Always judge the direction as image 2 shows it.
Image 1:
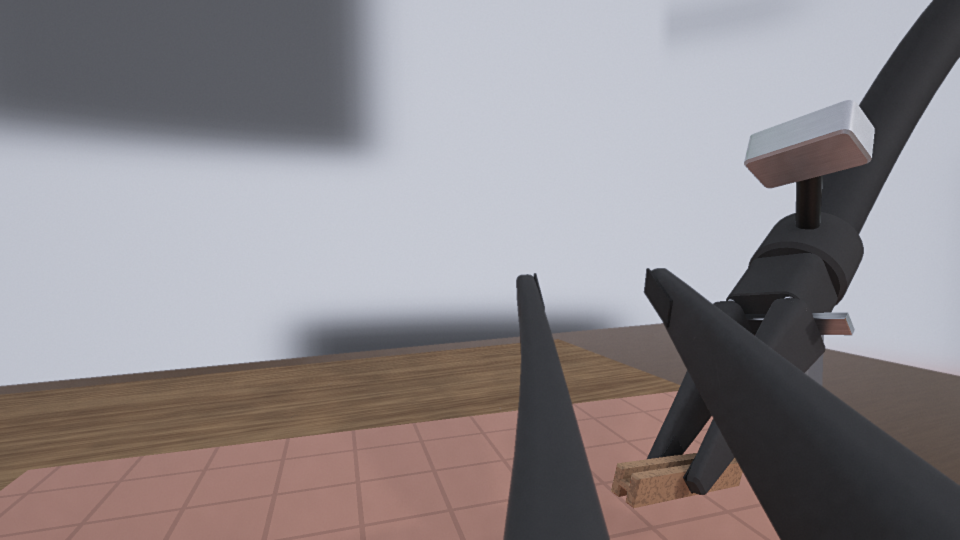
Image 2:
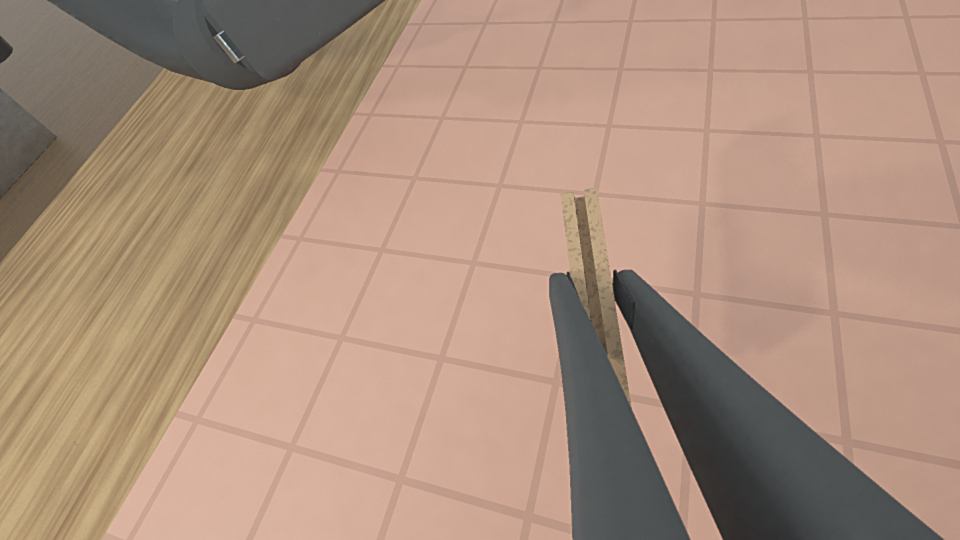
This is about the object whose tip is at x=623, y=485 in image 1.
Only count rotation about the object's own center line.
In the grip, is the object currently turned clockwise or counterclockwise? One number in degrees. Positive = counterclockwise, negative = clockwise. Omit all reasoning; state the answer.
15

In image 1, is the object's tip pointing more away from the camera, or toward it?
toward

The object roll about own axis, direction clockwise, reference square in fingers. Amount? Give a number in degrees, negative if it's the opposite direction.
-15
